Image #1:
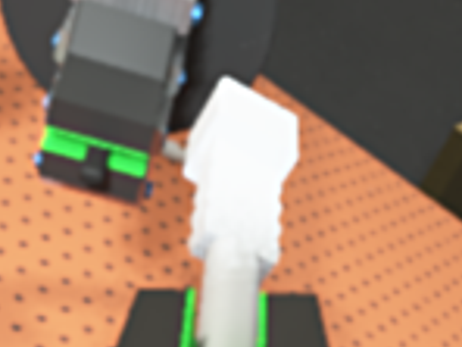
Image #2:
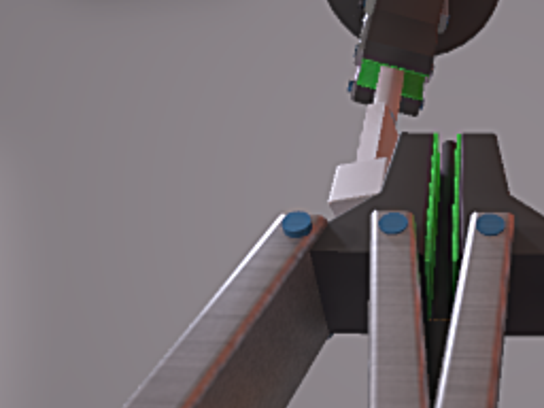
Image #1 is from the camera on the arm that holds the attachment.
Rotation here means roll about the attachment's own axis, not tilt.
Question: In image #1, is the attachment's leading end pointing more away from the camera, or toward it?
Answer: away

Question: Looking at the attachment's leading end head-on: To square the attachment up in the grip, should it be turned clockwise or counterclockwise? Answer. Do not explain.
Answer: clockwise
